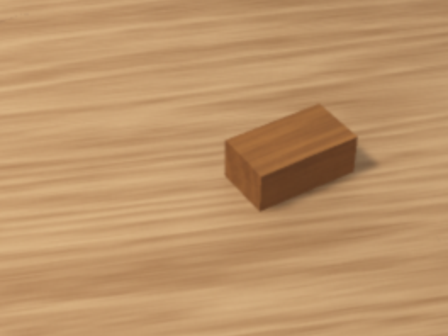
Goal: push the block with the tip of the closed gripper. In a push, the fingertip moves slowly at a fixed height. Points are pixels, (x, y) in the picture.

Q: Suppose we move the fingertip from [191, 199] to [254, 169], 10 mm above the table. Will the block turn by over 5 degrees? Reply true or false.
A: false
